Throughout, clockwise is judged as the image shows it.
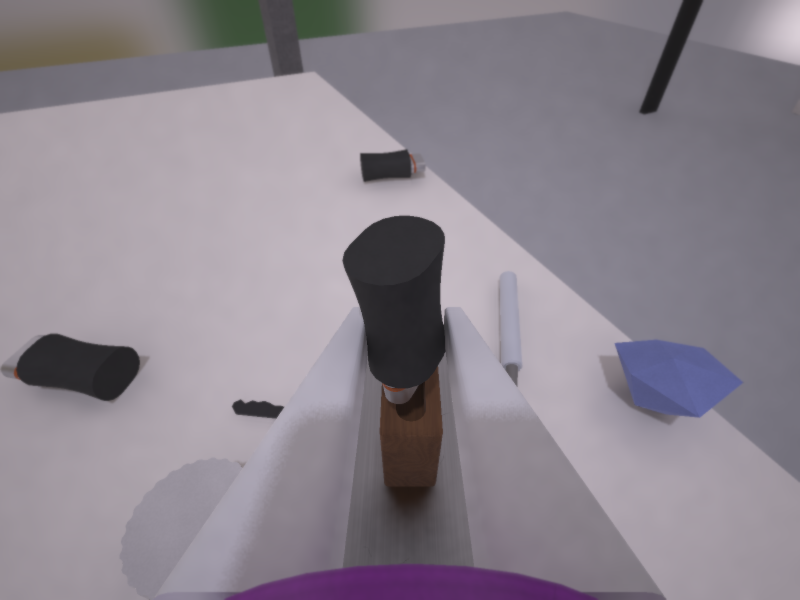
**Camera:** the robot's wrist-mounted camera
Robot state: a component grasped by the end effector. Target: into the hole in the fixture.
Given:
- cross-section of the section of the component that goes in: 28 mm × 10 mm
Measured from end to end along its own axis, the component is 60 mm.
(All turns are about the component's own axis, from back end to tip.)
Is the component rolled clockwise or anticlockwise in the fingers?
Clockwise
